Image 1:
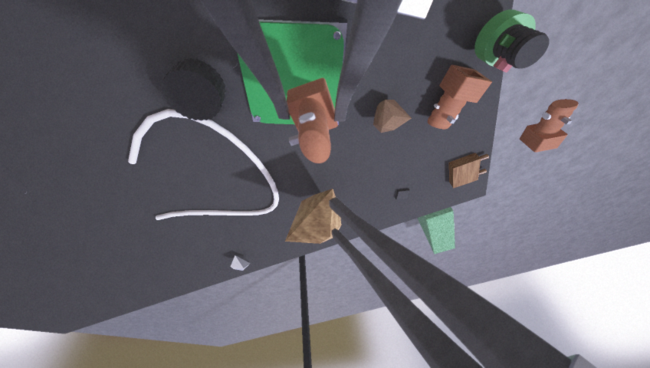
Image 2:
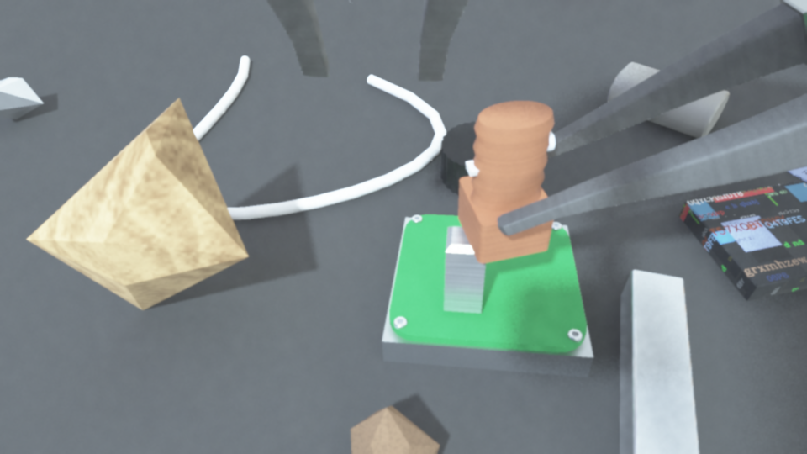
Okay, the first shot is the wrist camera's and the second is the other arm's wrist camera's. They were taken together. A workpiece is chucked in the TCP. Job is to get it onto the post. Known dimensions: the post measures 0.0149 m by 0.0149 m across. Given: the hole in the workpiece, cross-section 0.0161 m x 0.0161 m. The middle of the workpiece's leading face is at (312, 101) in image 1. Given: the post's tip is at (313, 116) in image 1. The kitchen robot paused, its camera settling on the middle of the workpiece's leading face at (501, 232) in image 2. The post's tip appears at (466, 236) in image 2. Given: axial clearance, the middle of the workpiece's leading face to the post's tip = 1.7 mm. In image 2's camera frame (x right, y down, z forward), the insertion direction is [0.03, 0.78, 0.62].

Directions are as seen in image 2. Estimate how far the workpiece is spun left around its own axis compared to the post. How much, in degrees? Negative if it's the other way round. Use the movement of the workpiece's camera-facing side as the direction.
-19
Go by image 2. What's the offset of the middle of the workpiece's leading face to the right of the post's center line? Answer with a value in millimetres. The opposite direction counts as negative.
+12.6
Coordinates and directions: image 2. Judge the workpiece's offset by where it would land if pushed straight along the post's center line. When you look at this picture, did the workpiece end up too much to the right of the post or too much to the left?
right
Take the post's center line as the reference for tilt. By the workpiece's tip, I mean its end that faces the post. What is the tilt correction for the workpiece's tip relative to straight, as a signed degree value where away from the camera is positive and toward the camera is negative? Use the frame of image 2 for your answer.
-6°
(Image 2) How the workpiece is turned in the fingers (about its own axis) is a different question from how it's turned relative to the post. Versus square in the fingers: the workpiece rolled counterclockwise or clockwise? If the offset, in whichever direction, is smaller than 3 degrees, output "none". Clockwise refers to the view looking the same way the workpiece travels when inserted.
counterclockwise
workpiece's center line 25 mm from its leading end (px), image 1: (313, 121)
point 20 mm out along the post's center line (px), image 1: (312, 132)
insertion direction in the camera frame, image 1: [0.02, -0.73, 0.68]
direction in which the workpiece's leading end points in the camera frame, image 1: [-0.07, -0.74, 0.67]
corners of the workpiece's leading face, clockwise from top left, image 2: (456, 215), (521, 203), (549, 250), (478, 265)
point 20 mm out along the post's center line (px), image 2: (469, 191)
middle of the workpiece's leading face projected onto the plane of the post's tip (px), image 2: (500, 236)
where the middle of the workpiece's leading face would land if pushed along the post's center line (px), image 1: (312, 100)
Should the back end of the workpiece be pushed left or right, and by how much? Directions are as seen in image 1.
Left, 6°
